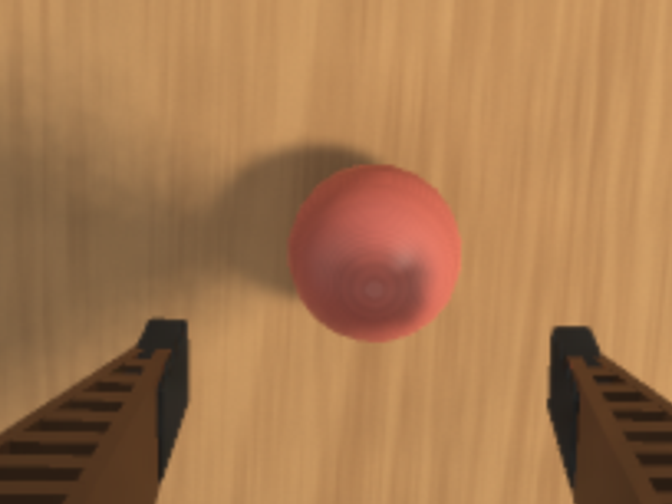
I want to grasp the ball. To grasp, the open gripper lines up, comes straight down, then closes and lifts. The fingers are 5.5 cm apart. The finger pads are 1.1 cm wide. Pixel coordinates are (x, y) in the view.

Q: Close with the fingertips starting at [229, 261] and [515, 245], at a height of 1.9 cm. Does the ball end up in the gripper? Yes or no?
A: Yes
